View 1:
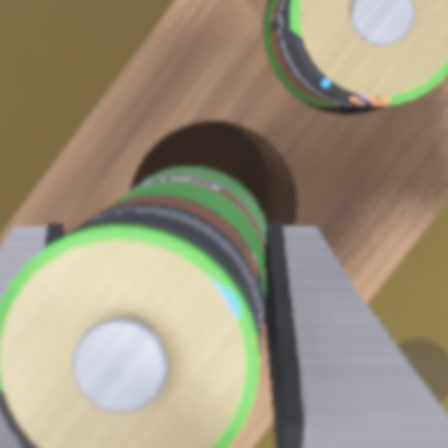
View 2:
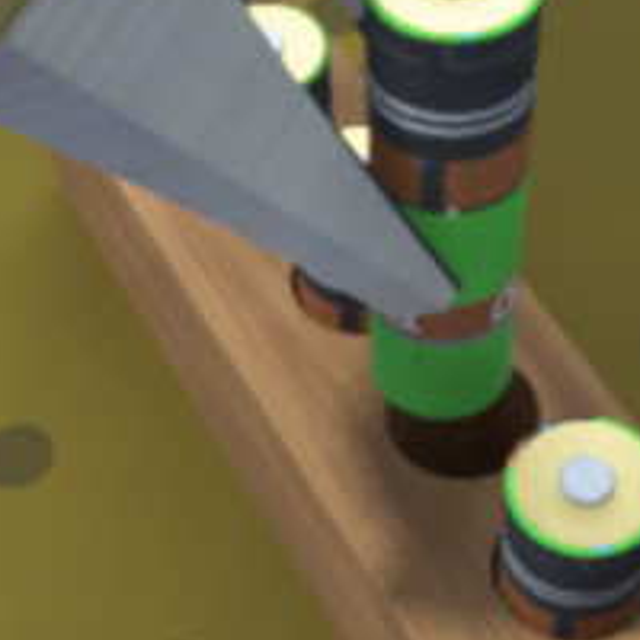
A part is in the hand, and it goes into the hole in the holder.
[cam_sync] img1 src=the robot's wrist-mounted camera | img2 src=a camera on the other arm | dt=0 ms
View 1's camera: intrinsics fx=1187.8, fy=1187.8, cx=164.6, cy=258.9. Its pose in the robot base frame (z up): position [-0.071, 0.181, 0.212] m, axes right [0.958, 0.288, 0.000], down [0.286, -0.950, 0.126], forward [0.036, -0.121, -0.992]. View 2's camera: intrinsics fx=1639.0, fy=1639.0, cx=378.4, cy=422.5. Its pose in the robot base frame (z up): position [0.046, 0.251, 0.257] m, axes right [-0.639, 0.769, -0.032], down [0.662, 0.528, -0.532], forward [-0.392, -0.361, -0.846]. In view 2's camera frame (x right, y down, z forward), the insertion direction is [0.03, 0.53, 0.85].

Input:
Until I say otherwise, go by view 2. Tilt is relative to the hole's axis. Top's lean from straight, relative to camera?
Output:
5° away from the camera.

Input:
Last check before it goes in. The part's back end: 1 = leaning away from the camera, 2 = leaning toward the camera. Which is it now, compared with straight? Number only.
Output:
1

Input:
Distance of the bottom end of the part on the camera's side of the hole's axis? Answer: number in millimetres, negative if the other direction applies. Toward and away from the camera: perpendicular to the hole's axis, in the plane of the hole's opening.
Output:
-4.8

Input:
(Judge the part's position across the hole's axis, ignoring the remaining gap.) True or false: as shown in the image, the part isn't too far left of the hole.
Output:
False

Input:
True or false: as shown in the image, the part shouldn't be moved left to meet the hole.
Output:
True

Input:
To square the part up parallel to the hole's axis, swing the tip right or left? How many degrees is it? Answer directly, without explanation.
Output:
1° right
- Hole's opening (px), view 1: [213, 205]
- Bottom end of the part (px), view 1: [190, 244]
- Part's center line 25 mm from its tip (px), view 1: [173, 273]
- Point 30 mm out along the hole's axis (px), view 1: [223, 227]
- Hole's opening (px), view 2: [462, 413]
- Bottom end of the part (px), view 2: [441, 364]
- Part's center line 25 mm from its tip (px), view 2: [444, 248]
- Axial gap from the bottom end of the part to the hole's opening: 6.0 mm
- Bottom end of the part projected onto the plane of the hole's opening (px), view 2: [441, 386]
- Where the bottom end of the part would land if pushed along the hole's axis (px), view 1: [189, 239]

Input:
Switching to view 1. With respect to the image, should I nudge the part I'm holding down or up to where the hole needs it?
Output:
up

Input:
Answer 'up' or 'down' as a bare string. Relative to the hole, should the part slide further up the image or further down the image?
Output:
up

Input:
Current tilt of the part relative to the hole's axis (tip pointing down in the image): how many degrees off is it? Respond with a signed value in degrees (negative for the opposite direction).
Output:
-1
